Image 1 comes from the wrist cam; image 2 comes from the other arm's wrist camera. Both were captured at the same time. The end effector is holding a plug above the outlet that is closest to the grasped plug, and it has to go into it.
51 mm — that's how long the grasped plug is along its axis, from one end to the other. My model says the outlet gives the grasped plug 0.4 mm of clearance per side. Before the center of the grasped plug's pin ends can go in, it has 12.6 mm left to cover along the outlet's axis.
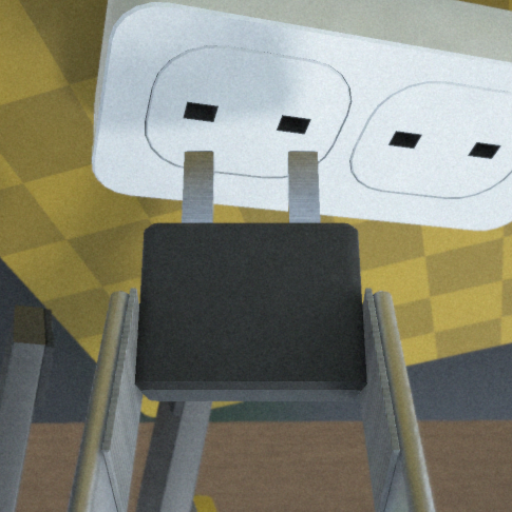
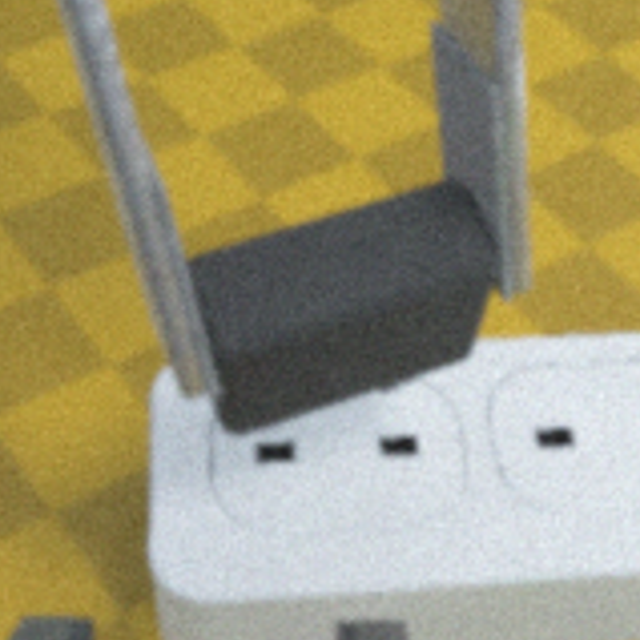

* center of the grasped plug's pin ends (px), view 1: (251, 154)
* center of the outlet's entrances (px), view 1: (248, 118)
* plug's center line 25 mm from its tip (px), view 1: (251, 263)
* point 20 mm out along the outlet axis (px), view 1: (257, 181)
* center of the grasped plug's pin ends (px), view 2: (333, 400)
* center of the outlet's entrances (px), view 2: (337, 449)
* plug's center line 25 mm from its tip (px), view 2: (338, 340)
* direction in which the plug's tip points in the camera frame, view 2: [-0.08, 0.36, 0.93]
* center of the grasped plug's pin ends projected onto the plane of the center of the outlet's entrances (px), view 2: (332, 446)
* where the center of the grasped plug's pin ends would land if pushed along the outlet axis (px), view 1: (245, 115)
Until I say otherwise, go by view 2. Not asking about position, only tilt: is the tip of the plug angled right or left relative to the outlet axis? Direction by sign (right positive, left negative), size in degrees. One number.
-1
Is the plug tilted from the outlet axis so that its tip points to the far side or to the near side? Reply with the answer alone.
far side
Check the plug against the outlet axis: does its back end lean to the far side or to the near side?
near side
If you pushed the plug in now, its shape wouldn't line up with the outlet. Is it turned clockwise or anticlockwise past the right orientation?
It's turned anticlockwise past it.
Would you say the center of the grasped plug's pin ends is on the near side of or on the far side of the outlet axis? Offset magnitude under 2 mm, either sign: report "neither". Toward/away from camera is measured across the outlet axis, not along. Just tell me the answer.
neither
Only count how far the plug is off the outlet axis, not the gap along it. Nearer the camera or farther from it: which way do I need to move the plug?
Nearer the camera.
